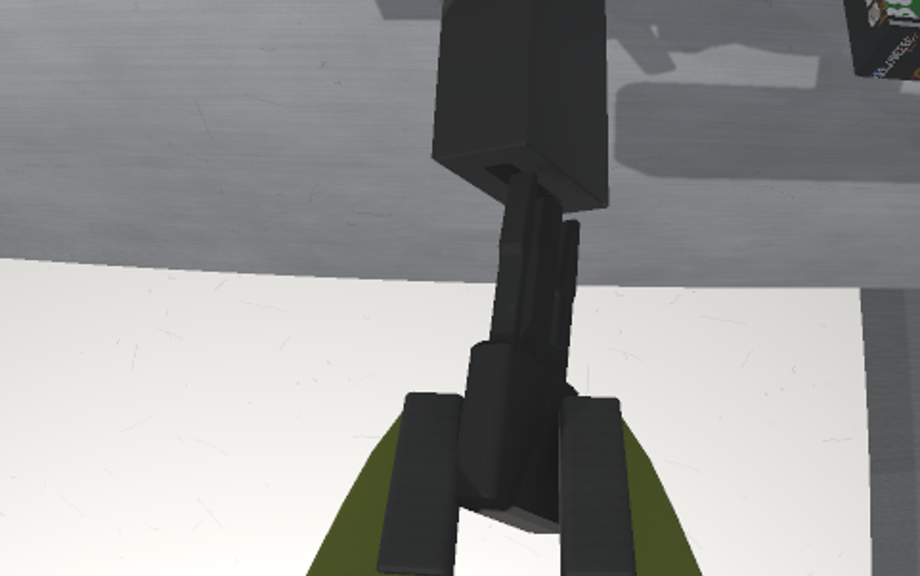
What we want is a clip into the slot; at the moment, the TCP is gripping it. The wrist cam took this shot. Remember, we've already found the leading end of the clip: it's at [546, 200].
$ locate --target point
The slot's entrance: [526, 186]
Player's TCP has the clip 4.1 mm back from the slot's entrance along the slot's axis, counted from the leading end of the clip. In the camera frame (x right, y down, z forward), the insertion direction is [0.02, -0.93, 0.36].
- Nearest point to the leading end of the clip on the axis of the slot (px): [525, 209]
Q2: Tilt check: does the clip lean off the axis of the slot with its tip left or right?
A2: Right
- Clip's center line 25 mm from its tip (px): [531, 344]
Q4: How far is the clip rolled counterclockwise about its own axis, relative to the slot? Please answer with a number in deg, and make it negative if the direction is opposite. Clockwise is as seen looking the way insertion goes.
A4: 0.9
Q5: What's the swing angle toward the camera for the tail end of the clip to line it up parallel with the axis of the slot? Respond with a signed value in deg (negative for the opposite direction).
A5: -9.9
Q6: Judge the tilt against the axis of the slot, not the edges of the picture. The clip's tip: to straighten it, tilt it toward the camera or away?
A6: Toward, by 9.9°.
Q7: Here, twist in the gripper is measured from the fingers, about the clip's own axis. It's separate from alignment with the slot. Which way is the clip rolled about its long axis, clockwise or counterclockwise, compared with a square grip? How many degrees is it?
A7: 27.7° counterclockwise
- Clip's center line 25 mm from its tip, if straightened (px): [544, 351]
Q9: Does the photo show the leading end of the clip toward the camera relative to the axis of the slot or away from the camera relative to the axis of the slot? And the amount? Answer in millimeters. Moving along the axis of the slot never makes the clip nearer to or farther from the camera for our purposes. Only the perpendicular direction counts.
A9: 4.5 mm toward
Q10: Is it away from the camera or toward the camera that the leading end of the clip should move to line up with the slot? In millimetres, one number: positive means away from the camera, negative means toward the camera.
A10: 4.5
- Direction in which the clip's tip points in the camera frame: [0.10, -0.85, 0.51]
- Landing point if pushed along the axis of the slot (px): [547, 177]
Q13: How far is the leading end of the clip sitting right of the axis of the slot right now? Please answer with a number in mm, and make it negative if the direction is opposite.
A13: 3.5
